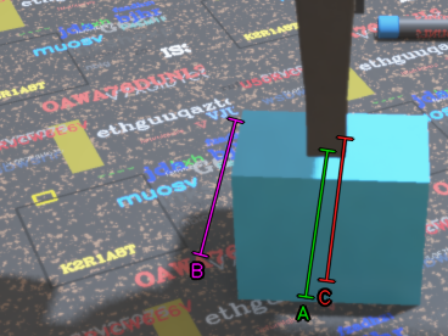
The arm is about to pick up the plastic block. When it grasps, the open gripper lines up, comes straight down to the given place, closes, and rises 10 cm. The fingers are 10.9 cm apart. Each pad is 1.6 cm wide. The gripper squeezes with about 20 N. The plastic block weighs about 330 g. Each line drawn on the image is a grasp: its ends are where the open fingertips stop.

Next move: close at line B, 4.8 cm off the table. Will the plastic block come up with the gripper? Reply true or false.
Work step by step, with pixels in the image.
Open fingertips: (200, 254) and (235, 120)
Way in: clear.
Between the pads: nothing. They close 0.2 cm to the side of it.
Answer: false
